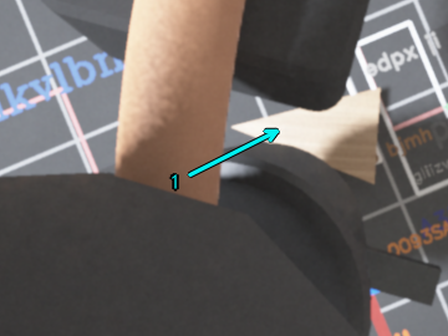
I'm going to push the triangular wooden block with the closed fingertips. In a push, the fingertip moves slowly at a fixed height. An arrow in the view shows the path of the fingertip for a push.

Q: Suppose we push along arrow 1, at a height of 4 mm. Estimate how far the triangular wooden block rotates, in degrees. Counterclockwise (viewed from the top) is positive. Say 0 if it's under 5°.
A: -15
